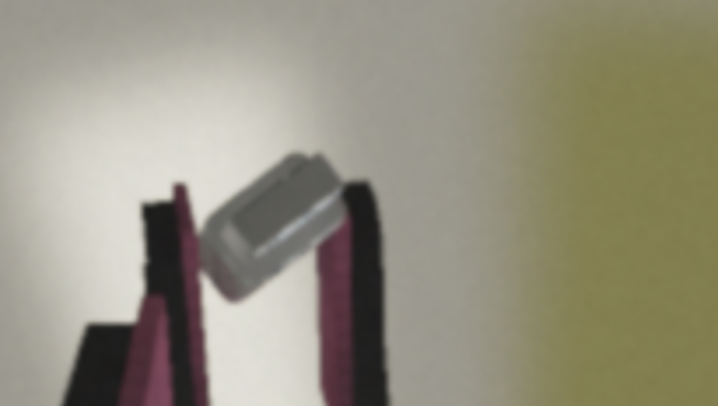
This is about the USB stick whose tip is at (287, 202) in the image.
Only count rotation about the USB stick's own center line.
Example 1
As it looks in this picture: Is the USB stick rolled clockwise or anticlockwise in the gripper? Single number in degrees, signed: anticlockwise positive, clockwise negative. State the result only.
31
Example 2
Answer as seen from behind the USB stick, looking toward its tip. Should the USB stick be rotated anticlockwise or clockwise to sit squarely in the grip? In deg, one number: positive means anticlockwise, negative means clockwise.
31
